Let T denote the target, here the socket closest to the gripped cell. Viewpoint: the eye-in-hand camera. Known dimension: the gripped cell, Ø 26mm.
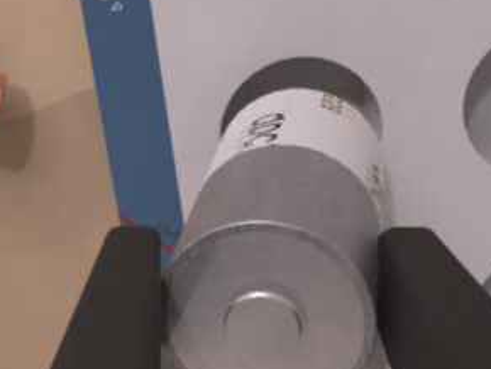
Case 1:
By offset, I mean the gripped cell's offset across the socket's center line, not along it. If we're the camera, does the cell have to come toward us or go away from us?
toward us

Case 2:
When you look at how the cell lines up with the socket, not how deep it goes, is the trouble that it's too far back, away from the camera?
Yes

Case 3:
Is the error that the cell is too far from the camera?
Yes

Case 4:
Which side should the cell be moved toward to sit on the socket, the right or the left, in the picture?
right

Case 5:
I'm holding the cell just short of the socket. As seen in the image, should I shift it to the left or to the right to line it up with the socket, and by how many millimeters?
To the right, 1.7 mm

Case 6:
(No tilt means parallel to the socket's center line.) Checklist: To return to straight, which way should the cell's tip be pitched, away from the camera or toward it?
The tip should be pitched 4° toward the camera.

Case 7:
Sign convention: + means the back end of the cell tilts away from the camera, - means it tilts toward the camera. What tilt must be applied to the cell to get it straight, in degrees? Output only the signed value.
+4

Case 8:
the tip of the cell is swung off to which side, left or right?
right
